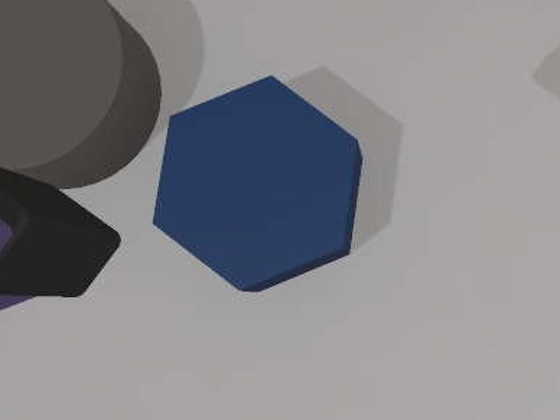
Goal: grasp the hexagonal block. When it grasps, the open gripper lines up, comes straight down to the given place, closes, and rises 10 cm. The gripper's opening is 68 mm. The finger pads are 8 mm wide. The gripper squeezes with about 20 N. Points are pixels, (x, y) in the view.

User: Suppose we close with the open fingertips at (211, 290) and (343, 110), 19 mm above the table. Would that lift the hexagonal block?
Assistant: Yes
